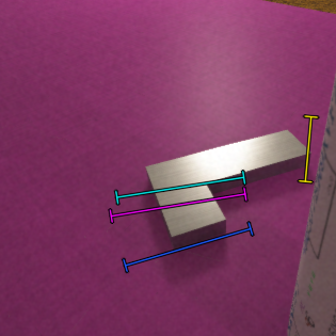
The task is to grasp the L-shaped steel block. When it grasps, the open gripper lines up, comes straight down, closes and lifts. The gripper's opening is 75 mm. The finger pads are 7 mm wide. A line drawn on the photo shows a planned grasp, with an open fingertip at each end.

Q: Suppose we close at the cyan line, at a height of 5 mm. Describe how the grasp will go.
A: A finger hits the L-shaped steel block on the way in.
